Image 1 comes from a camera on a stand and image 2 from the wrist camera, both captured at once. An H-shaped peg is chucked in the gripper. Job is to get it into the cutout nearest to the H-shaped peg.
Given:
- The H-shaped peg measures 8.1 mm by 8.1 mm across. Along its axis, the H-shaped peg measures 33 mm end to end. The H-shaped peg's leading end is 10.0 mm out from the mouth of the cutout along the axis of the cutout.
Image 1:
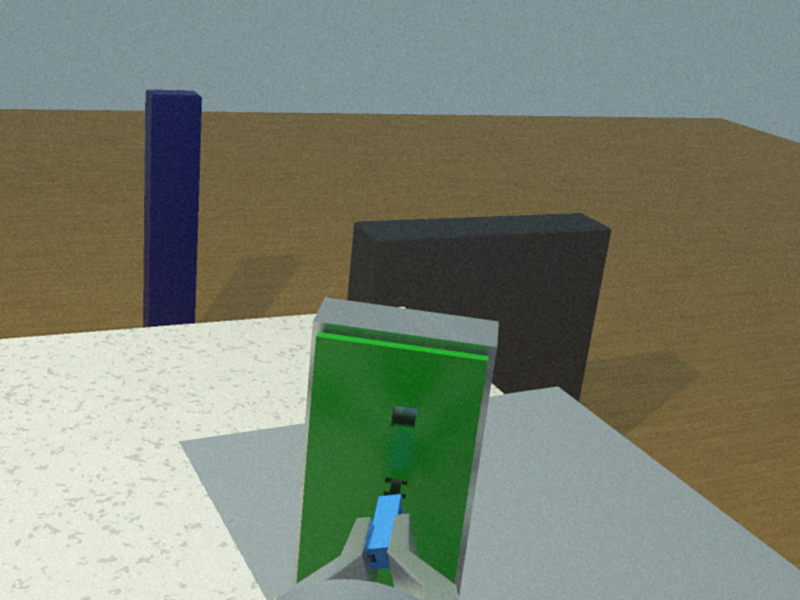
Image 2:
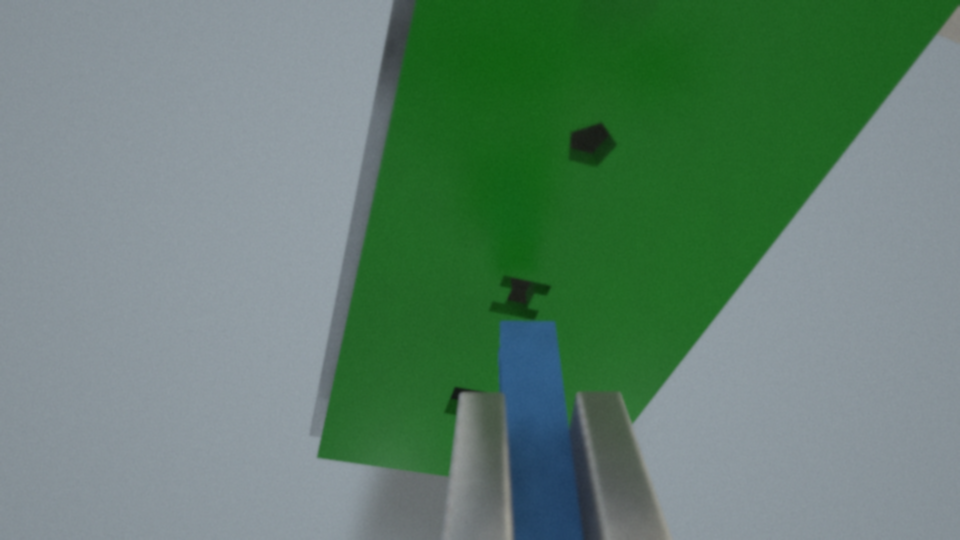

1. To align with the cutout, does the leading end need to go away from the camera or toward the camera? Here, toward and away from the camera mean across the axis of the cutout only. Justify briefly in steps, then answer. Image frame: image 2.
Image 2: leading end at (525, 339), cutout at (519, 298)
Image 1: leading end at (391, 505), cutout at (395, 488)
Let g be the gap along the axis, d the offset away from image 2's camera, and s the offset to the right in image 2
s ≈ 0.3 mm
In image 2 it looks 6.3 mm out along the axis: 0.69 g + 0.73 d = 6.3
In image 1 it looks 6.0 mm out along the axis: 0.53 g - 0.74 d + 0.41 s = 6.0
Solving: g = 10.0 mm, d = -0.8 mm
So: away
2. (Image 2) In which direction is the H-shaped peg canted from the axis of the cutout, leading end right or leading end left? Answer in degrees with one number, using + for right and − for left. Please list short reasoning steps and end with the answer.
Leading end at (525, 339)
20 mm back along its center line: (534, 457)
If it were straight, that would be at (537, 455)
The difference has a component of 3.2 px left
At about 7.88 px/mm, that's 3.2 / 7.88 = 0.4 mm
Its rear end leans asin(0.4 / 20) = 1° that way, so its leading end points right
So: 1
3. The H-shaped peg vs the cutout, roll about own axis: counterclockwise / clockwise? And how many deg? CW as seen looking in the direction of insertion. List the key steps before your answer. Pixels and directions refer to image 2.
Across its leading end, its midline runs from (499, 339) to (552, 339)
Matched to the cutout, that would run from (500, 334) to (550, 344)
So it's rolled about 16° counterclockwise
So: 16 deg counterclockwise
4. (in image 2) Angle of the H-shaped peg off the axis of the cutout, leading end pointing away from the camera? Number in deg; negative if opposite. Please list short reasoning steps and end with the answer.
Leading end at (525, 339)
20 mm back along its center line: (534, 457)
If it were straight, that would be at (537, 455)
The difference has a component of 1.1 px away from the camera
At about 4.36 px/mm, that's 1.1 / 4.36 = 0.3 mm
Its rear end leans asin(0.3 / 20) = 1° that way, so its leading end points toward the camera
So: -1
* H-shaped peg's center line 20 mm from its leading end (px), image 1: (385, 535)
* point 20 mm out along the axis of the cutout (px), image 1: (388, 518)
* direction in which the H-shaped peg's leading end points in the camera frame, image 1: [0.10, -0.33, 0.94]
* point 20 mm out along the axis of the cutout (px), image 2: (529, 395)
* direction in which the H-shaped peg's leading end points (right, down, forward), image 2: [0.00, -0.66, 0.75]
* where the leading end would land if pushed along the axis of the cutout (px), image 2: (521, 294)
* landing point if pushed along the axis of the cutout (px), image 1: (395, 490)
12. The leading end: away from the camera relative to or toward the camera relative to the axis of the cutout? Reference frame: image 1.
away
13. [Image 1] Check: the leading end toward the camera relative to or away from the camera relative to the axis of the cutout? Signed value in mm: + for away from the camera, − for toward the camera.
0.9
